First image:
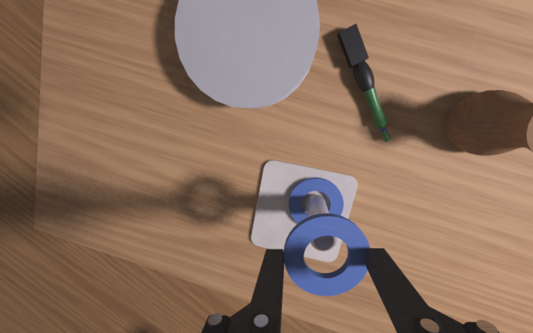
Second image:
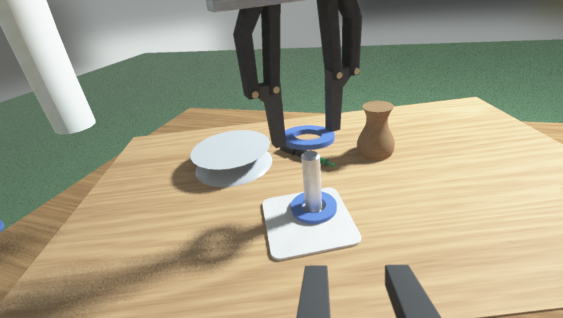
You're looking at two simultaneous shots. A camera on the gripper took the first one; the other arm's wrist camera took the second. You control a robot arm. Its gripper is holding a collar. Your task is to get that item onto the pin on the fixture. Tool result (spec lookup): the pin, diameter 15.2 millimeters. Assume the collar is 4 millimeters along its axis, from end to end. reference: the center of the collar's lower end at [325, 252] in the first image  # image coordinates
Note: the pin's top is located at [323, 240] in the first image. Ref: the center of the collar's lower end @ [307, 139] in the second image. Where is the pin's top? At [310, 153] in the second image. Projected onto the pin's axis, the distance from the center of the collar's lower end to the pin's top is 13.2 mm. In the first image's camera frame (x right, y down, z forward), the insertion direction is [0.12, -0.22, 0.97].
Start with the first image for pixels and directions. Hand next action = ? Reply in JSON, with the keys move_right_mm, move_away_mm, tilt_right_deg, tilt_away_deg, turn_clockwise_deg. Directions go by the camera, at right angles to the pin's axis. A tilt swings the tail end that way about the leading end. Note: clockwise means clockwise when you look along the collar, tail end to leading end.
{"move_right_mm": 0.6, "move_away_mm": 1.2, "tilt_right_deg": -5, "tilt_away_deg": 2, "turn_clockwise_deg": 0}
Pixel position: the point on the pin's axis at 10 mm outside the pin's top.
[325, 251]
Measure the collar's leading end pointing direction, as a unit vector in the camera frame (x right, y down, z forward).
[0.04, -0.16, 0.99]
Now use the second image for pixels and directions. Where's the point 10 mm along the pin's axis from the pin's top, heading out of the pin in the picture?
[309, 143]
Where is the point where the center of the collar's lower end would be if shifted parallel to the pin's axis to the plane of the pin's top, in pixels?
[308, 153]
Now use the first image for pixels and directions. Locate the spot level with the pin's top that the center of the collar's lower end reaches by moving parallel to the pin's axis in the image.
[322, 239]
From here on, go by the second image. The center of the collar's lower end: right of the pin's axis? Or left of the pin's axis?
left
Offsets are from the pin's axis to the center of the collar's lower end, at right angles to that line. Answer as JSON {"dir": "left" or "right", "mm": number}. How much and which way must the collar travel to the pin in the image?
{"dir": "right", "mm": 1.2}
